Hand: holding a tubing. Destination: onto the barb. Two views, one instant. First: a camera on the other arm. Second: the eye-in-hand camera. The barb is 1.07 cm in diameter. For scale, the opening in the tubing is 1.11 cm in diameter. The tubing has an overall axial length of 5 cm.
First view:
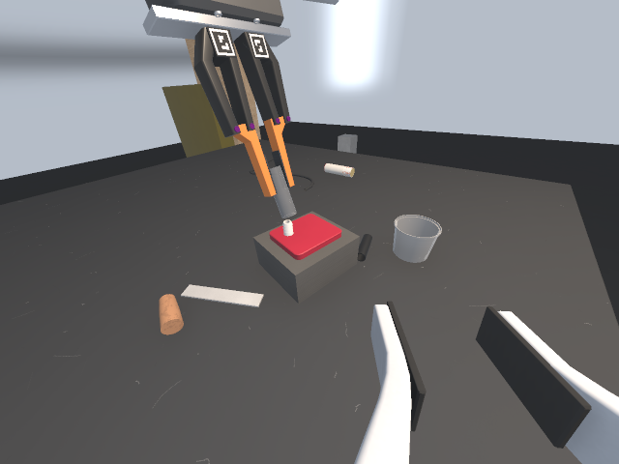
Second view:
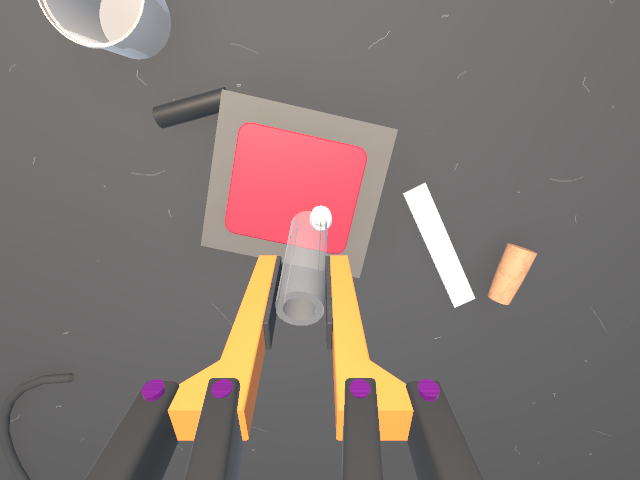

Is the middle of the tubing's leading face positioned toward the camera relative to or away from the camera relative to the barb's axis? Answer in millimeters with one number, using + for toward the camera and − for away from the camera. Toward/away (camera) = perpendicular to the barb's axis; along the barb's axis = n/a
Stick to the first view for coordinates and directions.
-4.4
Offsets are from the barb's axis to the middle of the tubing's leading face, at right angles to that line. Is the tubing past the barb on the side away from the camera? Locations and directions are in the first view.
Yes
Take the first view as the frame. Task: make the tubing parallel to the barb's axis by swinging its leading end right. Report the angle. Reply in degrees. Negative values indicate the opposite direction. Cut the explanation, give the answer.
-13
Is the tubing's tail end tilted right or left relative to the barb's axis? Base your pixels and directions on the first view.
left
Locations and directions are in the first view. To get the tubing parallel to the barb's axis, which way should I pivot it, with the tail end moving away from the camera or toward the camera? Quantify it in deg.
toward, 18°
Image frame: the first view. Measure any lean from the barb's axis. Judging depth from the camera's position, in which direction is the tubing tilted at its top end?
Away from the camera's position
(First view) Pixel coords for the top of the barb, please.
(287, 221)
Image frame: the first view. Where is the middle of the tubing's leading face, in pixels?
(289, 215)
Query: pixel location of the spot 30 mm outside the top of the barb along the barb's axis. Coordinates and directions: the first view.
(284, 195)
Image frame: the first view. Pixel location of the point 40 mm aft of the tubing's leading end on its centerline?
(275, 178)
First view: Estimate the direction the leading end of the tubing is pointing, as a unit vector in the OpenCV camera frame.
[0.31, 0.90, 0.31]
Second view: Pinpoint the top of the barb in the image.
(320, 221)
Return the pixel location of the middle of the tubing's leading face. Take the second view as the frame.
(309, 226)
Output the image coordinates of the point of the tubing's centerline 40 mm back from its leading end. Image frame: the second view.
(301, 288)
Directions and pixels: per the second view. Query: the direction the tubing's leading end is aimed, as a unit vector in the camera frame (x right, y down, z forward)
[0.04, -0.59, 0.81]
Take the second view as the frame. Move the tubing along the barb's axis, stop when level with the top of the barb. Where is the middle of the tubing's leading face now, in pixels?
(309, 224)
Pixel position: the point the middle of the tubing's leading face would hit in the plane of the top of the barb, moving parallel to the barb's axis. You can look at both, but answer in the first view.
(289, 219)
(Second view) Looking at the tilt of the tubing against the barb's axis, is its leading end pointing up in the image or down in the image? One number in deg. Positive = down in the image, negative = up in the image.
-22
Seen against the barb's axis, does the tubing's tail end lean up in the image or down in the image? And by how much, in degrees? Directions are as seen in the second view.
down, 22°
